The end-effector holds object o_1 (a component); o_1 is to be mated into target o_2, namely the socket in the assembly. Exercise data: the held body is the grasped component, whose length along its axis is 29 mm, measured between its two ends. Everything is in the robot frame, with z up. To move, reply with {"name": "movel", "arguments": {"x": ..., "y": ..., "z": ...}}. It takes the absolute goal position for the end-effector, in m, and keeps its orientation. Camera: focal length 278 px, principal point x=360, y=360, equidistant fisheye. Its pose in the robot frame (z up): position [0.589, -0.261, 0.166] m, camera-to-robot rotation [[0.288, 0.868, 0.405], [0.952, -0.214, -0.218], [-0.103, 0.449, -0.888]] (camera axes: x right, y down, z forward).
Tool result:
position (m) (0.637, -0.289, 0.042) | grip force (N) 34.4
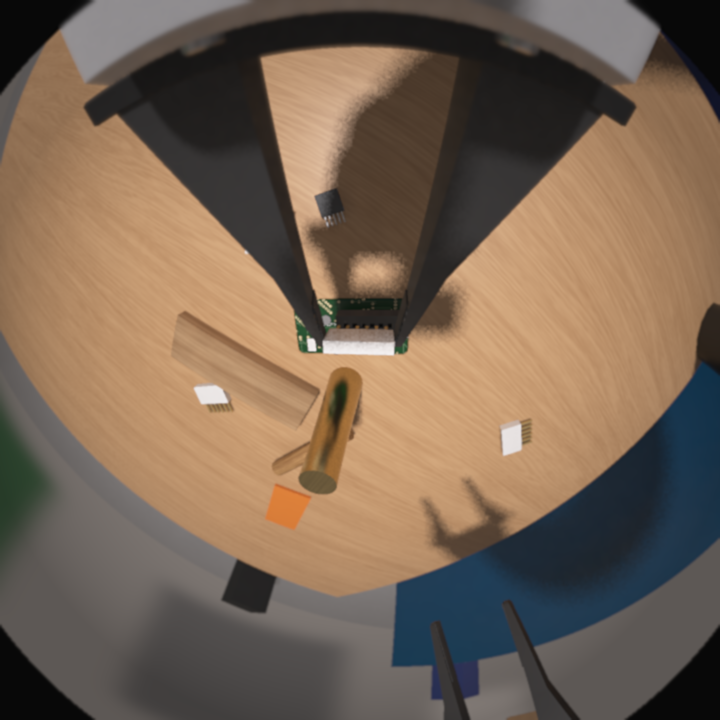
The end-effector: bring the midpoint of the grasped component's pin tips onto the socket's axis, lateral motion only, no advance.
{"name": "movel", "arguments": {"x": 0.641, "y": -0.288, "z": 0.042}}
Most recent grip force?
34.4 N
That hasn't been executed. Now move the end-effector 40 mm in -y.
{"name": "movel", "arguments": {"x": 0.637, "y": -0.329, "z": 0.042}}
